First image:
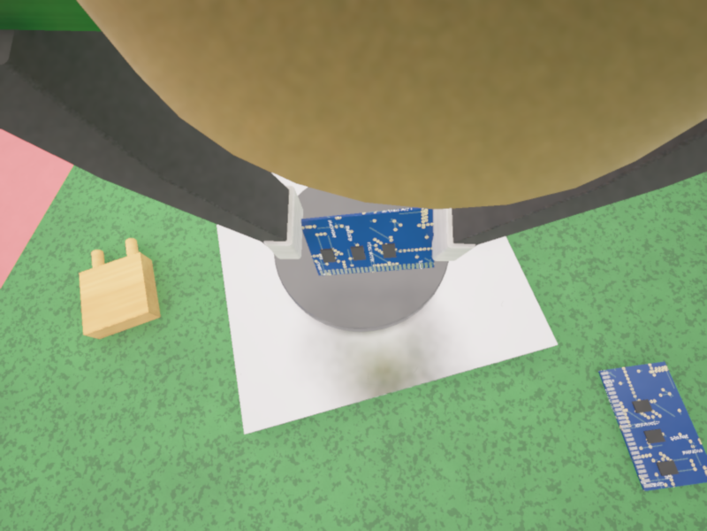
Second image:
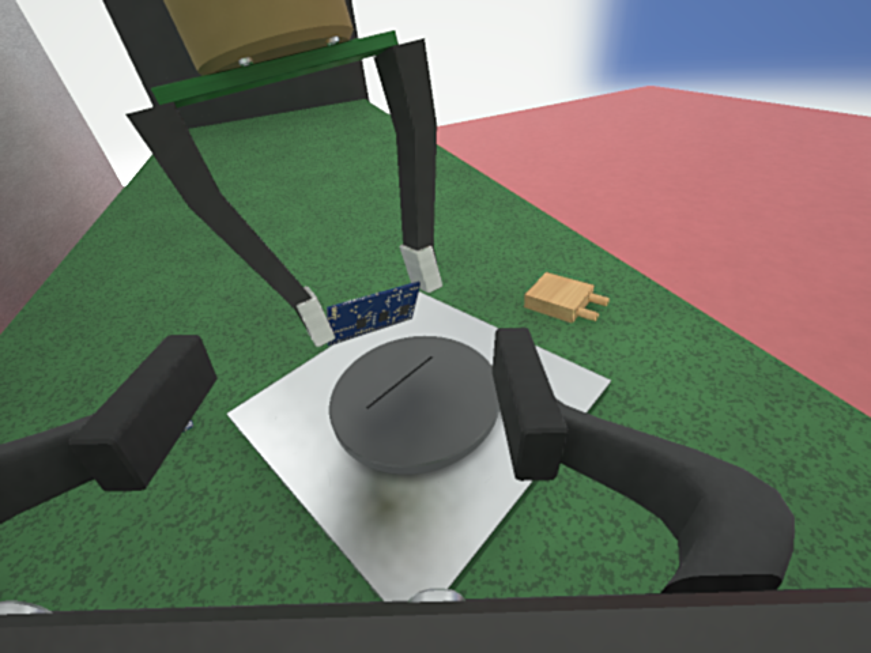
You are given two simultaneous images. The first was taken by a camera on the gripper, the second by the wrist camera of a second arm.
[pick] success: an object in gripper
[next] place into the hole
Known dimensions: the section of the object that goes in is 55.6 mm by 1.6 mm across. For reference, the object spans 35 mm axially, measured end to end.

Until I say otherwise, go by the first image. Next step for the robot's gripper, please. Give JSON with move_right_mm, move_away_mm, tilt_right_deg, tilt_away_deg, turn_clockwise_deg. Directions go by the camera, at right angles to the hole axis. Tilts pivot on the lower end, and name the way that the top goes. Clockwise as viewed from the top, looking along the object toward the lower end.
{"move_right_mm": -4.7, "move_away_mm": 19.4, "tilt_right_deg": 6, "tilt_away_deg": -21, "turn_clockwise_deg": -16}
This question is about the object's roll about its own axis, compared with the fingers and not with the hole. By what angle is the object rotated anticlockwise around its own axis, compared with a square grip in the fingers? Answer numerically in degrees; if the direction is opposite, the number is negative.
-3
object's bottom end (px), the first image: (375, 270)
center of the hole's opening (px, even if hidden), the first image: (365, 259)
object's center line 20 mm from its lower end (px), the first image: (369, 240)
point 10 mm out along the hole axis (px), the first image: (365, 251)
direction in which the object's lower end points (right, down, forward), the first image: [0.17, 0.68, 0.71]
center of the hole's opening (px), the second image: (401, 380)
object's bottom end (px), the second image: (371, 331)
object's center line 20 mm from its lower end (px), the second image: (374, 311)
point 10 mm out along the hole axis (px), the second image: (398, 369)
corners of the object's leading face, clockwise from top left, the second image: (328, 344), (409, 317), (411, 319), (329, 346)
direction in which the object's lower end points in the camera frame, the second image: [-0.20, 0.59, 0.78]
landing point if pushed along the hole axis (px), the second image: (380, 367)
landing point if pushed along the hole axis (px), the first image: (375, 290)
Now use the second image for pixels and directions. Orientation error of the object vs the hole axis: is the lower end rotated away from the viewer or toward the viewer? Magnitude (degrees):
away, 18°
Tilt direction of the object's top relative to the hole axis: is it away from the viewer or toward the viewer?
toward
